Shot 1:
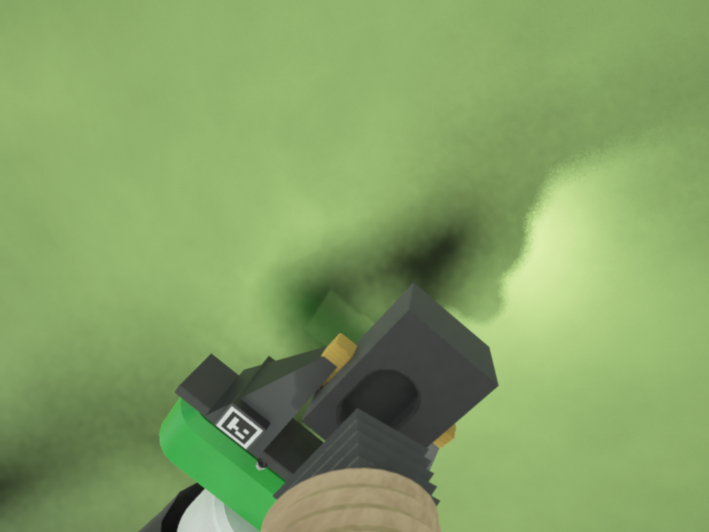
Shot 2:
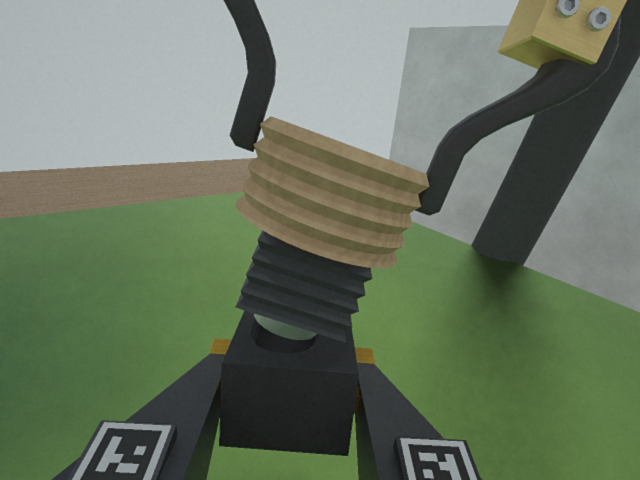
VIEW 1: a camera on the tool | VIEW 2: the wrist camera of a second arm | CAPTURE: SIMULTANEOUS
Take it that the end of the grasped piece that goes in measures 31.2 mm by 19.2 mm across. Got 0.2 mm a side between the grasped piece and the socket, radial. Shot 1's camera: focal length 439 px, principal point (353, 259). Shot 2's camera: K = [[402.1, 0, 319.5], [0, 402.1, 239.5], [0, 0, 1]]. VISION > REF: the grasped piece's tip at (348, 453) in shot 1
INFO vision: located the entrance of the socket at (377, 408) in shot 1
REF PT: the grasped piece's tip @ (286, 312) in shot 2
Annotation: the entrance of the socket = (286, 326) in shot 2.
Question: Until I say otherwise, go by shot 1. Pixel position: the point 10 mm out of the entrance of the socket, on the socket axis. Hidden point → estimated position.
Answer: (372, 426)
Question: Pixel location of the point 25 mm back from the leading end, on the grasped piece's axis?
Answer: (349, 528)
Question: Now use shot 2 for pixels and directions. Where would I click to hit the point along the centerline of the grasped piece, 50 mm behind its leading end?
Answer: (347, 146)
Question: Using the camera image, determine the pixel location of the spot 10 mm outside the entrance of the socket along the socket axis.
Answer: (288, 297)
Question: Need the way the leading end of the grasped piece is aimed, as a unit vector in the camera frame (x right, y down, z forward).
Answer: [-0.34, 0.91, 0.23]
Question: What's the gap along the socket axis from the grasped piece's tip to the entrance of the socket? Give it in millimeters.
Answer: 11.1 mm
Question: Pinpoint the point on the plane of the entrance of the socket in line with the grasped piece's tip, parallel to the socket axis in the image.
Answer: (284, 346)
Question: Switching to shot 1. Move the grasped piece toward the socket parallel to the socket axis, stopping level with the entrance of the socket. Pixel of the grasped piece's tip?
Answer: (354, 431)
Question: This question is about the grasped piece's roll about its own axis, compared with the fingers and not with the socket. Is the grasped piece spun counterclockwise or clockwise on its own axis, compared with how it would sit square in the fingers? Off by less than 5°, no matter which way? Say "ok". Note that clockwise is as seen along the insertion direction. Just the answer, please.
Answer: ok
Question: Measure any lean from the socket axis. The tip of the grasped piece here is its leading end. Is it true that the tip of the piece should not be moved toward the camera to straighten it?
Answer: Yes
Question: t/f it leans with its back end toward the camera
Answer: false
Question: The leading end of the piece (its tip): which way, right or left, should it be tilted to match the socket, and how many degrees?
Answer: Right, 13°
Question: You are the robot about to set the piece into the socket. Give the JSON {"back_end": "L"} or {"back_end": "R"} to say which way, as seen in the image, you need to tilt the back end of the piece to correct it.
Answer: {"back_end": "L"}
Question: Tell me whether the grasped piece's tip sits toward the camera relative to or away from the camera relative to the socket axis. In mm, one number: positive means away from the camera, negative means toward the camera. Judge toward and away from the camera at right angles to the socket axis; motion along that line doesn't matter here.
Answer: 11.8
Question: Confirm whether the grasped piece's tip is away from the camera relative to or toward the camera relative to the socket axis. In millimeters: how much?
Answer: away, 11.8 mm
